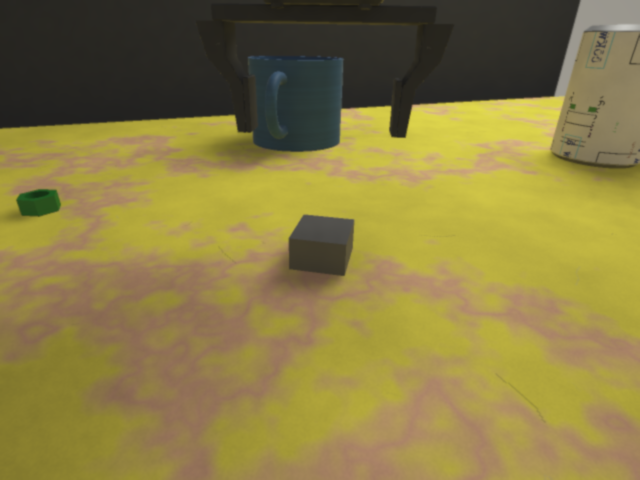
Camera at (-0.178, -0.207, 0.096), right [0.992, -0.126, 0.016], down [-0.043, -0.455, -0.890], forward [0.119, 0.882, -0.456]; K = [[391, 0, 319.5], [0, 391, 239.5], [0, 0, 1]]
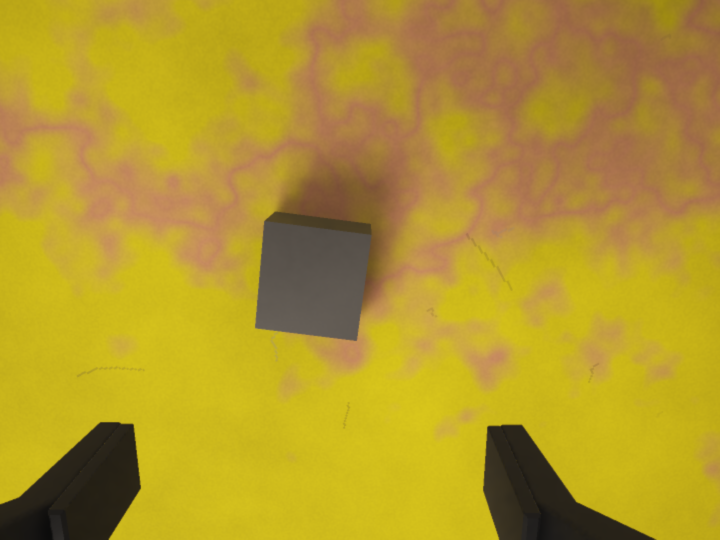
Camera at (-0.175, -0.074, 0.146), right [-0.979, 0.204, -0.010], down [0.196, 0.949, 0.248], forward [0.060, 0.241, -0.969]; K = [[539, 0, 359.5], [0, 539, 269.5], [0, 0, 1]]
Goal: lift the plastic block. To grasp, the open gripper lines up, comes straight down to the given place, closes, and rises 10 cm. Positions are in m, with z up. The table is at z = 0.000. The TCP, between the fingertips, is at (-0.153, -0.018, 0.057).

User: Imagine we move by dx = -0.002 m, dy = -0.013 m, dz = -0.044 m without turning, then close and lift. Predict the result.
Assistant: It's held firmly, and lifts cleanly.
